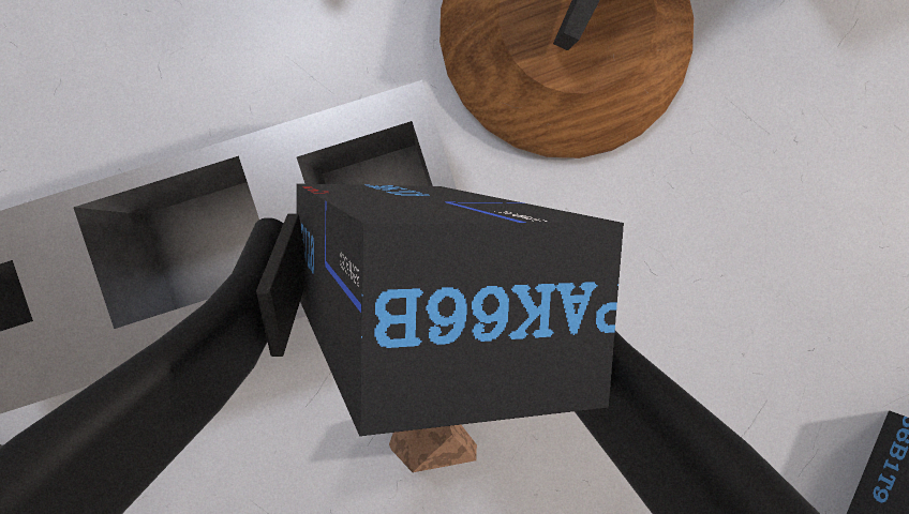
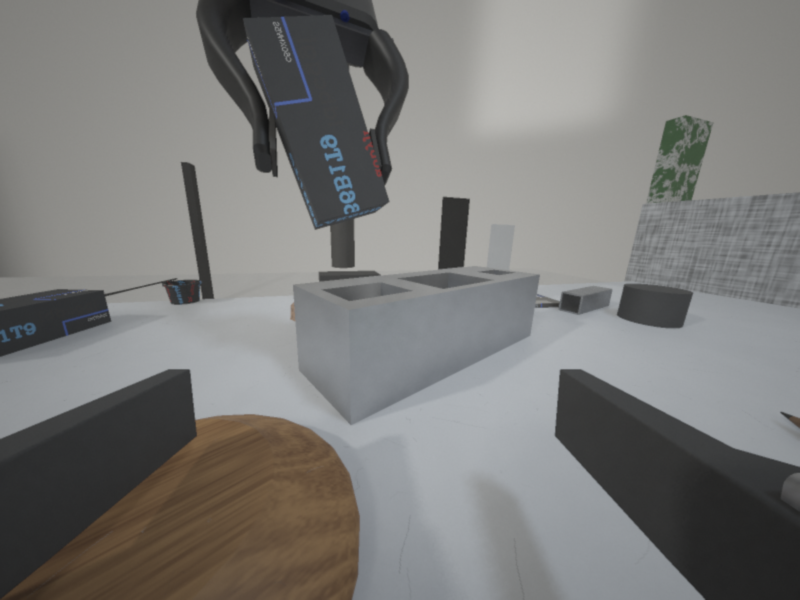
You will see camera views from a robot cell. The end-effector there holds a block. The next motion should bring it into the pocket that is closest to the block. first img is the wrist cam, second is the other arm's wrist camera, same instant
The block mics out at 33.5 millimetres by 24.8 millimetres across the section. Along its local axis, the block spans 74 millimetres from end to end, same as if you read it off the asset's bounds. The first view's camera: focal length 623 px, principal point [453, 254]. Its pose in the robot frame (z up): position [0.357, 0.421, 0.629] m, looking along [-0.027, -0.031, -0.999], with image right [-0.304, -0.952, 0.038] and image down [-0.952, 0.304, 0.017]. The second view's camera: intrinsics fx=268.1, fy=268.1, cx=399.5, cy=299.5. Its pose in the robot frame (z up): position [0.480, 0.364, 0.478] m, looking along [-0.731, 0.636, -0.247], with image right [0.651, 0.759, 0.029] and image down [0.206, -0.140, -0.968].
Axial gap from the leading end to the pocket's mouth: 33 mm
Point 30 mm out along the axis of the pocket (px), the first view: [355, 169]
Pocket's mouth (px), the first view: [368, 182]
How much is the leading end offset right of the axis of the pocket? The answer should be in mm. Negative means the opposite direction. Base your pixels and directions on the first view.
4
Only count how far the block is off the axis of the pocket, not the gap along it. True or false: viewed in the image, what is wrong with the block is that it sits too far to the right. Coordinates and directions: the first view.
True
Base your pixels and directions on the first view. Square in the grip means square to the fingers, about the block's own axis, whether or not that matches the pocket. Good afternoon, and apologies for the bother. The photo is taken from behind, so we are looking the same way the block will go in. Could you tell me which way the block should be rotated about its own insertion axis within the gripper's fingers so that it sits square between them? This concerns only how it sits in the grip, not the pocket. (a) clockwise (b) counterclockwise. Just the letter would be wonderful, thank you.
b
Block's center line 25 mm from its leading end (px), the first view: [397, 256]
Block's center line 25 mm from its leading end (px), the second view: [331, 162]
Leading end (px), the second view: [350, 216]
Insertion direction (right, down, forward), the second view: [-0.03, 0.97, 0.25]
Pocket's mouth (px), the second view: [367, 290]
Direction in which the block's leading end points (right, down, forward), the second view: [0.30, 0.93, 0.22]
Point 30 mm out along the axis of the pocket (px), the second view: [367, 222]
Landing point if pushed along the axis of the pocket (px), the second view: [351, 284]
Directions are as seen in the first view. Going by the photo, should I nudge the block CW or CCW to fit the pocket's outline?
Nudge it 18° CCW.
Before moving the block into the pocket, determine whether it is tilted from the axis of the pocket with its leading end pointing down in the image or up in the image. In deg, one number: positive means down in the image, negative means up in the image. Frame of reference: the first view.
-9
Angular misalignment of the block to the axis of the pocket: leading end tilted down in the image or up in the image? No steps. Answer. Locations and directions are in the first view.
Up
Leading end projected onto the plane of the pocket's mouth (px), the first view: [381, 239]
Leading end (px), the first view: [370, 238]
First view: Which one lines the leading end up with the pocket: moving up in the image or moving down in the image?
Up
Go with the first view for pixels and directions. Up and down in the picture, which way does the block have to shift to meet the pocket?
Up
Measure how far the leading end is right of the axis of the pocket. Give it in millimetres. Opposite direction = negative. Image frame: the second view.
-8
